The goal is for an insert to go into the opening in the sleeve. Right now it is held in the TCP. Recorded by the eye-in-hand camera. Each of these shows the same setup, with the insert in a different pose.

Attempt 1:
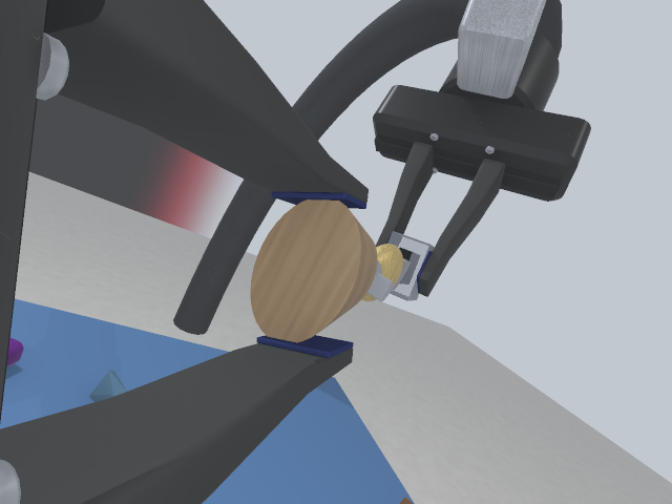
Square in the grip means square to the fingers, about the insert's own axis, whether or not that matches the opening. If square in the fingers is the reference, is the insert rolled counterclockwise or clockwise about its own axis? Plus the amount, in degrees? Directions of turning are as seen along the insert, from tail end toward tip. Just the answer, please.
Clockwise, 25°
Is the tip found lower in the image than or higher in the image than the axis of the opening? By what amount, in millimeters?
Lower, 4.5 mm
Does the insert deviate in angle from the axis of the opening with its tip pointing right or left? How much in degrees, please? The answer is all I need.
Right, 1°
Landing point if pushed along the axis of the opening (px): (402, 273)

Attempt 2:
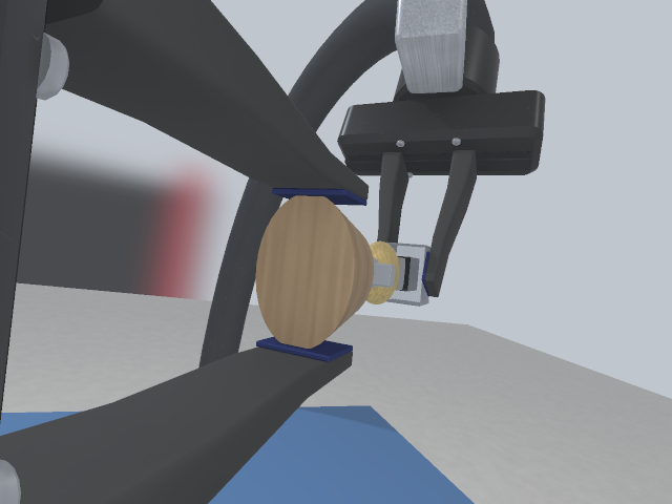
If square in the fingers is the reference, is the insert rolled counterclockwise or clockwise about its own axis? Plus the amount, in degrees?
0°
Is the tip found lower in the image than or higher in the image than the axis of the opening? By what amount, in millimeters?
0.0 mm
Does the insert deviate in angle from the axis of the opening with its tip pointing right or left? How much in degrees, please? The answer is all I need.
0°
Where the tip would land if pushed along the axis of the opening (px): (402, 273)

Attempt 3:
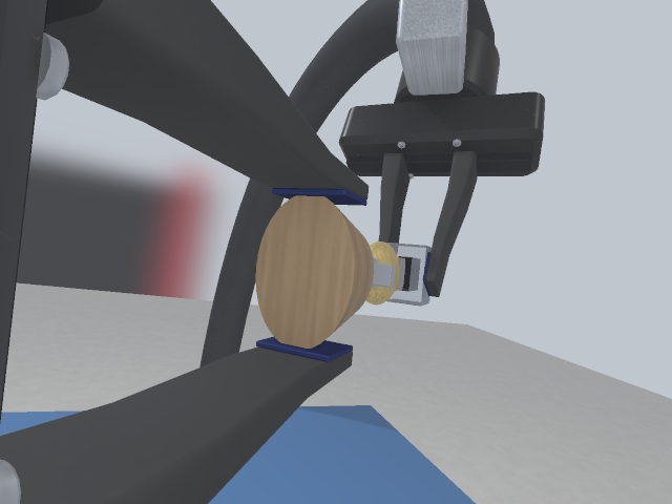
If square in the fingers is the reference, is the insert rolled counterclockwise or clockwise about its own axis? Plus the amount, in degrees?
0°
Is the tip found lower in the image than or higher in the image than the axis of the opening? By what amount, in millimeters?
Lower, 0.1 mm
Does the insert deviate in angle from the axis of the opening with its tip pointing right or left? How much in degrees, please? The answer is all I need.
0°
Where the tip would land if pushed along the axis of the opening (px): (403, 273)
